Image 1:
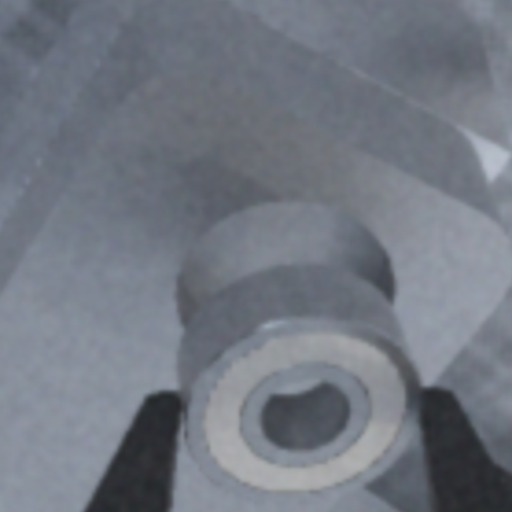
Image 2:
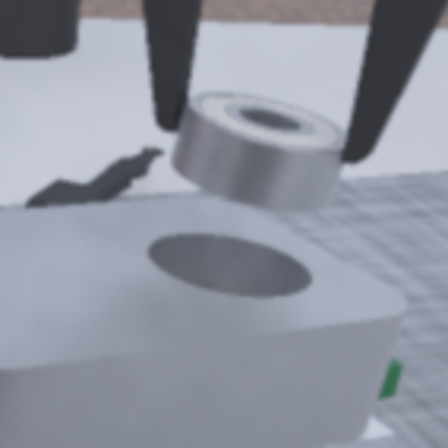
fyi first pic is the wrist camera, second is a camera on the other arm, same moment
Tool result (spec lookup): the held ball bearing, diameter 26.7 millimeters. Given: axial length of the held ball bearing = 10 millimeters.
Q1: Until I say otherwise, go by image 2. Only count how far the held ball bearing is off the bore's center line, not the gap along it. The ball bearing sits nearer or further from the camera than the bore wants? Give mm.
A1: Further, 1.3 mm.
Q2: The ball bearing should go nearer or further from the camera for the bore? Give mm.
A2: Nearer, 1.3 mm.
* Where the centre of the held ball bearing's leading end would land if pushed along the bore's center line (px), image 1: (283,287)
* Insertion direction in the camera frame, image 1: [-0.08, -0.51, 0.86]
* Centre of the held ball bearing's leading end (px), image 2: (249,178)
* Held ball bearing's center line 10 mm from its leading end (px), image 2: (269,119)
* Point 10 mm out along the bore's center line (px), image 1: (291,343)
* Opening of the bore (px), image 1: (286,295)
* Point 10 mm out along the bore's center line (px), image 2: (242,207)
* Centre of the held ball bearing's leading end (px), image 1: (291,360)
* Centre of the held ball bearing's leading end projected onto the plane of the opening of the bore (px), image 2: (229,260)
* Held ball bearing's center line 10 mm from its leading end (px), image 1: (305,415)
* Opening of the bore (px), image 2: (228,263)
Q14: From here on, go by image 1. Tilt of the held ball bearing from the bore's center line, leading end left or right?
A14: Left
